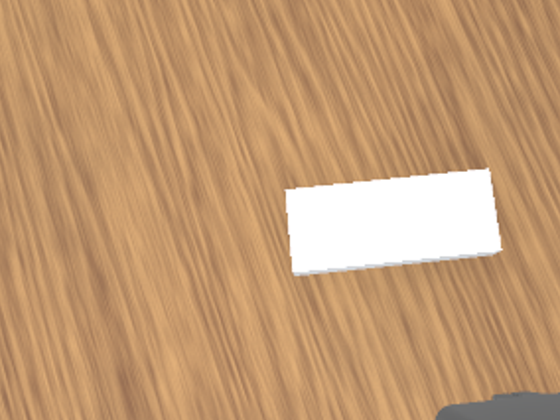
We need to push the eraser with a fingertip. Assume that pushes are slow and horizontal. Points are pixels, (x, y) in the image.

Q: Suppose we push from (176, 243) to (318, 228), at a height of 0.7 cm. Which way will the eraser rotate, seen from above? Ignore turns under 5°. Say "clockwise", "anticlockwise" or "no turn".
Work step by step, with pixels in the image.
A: In the image, it goes mostly right.
The center of mass is at (390, 223).
The push's line passes through the center of mass.
Pushing right, through the center of mass, slides it with almost no turn.
Answer: no turn
